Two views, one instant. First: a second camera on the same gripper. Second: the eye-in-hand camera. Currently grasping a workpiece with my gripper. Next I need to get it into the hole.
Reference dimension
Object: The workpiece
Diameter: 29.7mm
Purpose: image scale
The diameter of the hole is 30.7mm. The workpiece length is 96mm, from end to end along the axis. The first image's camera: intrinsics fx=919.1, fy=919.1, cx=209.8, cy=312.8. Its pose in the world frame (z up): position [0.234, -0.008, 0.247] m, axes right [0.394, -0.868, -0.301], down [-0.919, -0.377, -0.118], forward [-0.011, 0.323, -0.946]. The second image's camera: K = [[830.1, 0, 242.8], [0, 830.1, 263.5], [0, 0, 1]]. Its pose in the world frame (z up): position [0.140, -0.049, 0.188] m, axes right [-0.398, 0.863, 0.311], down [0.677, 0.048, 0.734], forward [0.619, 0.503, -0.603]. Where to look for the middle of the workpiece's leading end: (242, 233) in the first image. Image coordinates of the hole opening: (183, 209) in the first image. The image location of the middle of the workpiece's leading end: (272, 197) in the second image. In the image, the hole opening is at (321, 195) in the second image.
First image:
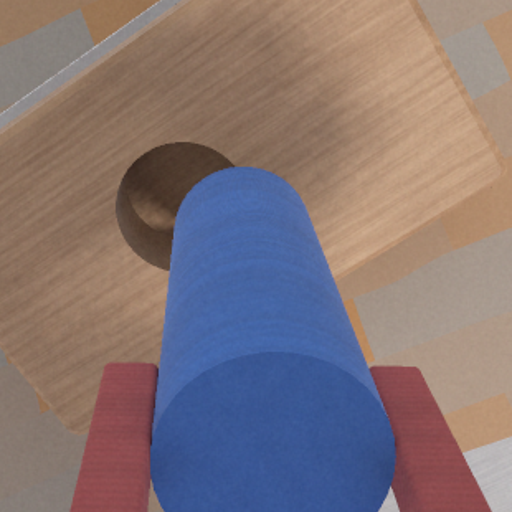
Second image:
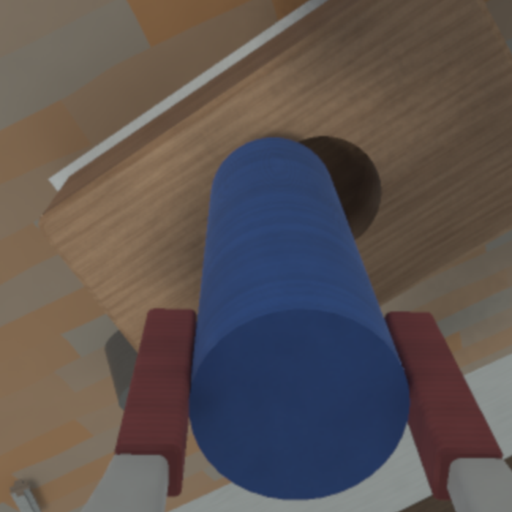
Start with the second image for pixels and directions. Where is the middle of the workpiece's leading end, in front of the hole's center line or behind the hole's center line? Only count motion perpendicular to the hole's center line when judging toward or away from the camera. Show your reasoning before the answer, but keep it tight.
The second image: tip at (272, 197), hole at (321, 195)
The first image: tip at (242, 233), hole at (183, 209)
Let g be the gap along the axis, d the offset away from the second image's camera, and s the offset to the right in the second image
s ≈ -12.1 mm
In the second image it looks -3.1 mm out along the axis: 0.31 g + 0.95 d + 0.09 s = -3.1
In the first image it looks 4.2 mm out along the axis: 0.26 g - 0.91 d + 0.31 s = 4.2
Solving: g = 10.8 mm, d = -5.6 mm
Answer: in front
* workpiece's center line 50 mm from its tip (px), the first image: (253, 320)
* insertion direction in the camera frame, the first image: [-0.01, -0.37, 0.93]
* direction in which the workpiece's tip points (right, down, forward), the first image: [-0.01, -0.37, 0.93]
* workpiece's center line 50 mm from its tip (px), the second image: (282, 277)
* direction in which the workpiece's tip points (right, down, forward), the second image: [-0.01, -0.37, 0.93]
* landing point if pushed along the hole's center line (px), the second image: (270, 185)
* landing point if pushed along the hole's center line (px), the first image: (240, 220)

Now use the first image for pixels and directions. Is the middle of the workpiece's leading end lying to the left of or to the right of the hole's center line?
right
